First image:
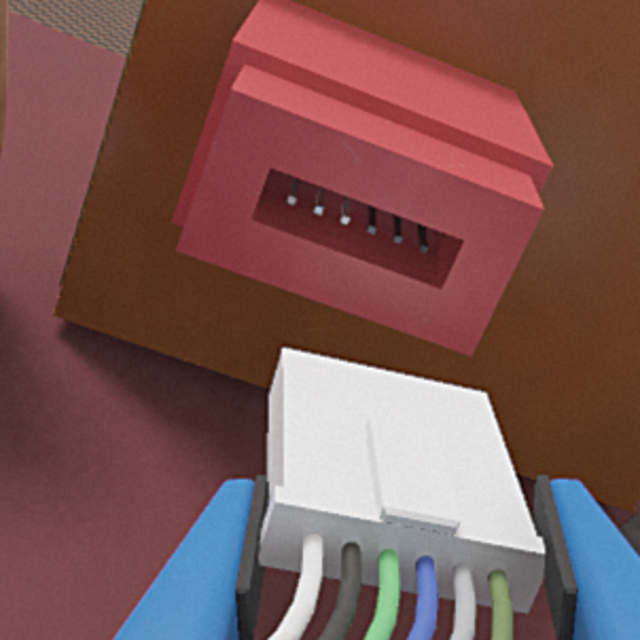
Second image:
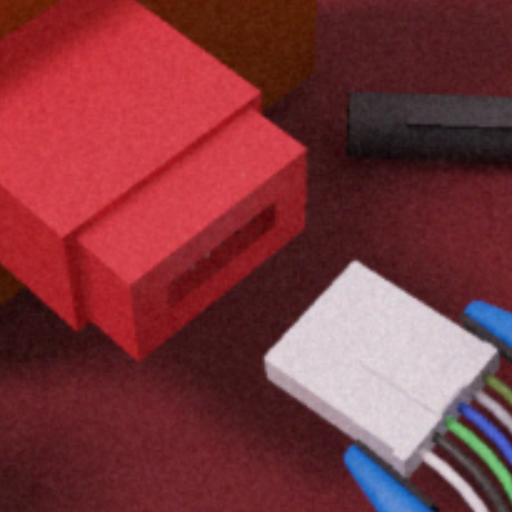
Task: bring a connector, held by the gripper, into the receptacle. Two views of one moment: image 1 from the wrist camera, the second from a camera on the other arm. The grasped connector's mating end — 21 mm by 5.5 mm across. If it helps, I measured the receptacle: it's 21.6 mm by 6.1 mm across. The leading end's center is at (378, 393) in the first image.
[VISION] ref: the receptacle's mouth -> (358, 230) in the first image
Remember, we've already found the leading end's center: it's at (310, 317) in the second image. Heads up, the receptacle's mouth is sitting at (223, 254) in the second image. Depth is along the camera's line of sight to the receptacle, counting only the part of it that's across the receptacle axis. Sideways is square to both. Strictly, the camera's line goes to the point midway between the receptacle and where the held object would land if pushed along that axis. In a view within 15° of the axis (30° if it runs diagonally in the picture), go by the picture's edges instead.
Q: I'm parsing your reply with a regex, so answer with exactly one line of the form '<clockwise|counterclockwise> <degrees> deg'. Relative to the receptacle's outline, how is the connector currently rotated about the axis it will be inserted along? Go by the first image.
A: counterclockwise 5 deg
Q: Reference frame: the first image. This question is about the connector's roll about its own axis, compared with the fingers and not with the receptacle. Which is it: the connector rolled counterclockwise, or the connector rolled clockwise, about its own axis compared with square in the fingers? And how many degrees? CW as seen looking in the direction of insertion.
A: clockwise, 17°
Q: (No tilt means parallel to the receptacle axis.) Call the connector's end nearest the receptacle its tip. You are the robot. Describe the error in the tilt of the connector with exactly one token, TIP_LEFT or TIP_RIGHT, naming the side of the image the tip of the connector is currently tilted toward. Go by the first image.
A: TIP_LEFT
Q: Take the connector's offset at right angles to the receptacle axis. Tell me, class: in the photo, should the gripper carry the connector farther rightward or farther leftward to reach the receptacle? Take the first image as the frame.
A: It should carry it farther leftward.
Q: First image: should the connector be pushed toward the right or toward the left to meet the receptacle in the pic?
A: toward the left
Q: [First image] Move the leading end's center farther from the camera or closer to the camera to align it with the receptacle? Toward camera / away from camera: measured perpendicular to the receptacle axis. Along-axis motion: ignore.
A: closer
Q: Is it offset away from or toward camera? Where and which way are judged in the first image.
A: Away
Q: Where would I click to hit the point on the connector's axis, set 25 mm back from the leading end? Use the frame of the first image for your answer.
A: (405, 553)
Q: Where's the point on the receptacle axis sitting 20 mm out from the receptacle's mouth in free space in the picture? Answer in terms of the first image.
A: (354, 312)
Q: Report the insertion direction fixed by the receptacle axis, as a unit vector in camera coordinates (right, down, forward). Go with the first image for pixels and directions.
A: [0.00, -0.42, 0.91]
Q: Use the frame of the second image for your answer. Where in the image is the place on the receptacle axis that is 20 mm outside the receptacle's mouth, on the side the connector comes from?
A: (324, 336)
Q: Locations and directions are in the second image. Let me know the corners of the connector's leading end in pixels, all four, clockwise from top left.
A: (353, 260), (355, 280), (266, 376), (262, 357)
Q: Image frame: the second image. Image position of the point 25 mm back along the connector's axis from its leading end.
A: (448, 410)
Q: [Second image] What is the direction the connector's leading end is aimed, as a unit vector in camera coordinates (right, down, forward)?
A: [-0.76, -0.45, 0.47]
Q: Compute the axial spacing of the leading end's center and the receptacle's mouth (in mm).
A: 11.0 mm
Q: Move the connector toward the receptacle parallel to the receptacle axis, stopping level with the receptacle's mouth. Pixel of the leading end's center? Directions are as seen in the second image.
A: (257, 275)
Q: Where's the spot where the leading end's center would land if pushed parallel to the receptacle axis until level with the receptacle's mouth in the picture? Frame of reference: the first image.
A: (378, 342)
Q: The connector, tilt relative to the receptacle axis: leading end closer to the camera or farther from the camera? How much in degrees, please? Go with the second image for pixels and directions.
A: 0°
